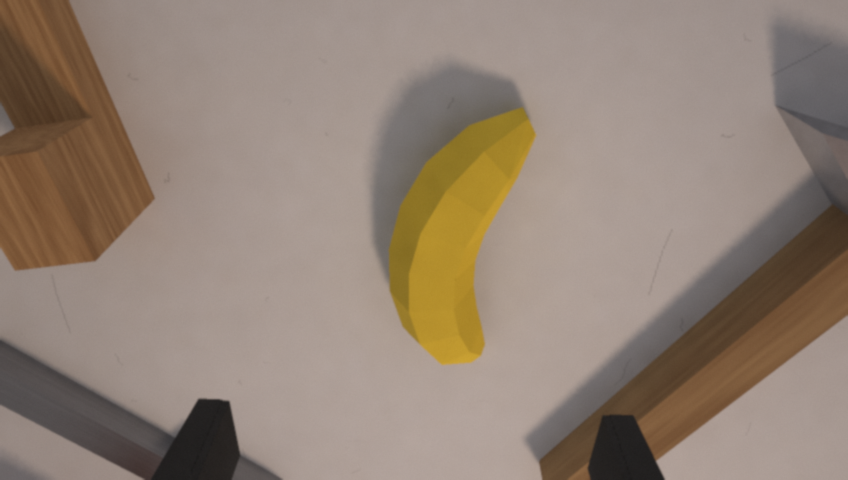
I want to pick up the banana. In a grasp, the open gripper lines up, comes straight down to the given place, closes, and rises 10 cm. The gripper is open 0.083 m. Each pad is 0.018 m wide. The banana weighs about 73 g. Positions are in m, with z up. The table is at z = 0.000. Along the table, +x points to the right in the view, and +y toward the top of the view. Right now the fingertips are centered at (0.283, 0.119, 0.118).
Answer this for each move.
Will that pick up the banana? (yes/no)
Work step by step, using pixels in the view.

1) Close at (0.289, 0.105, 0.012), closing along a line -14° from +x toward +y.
Open fingertips: (336, 223) and (534, 268)
Their height above the table: 0.012 m
Way in: clear.
The fingers overlap it by 0.018 m from their tips.
Width at the pads: 0.036 m
Once gripped, the pads press on it about 5° from head-on.
Weight: about 73 g
Center of mass: (447, 255), 0.006 m horizontally from the middle of where it's gripped
The pads can hold that.
Answer: yes
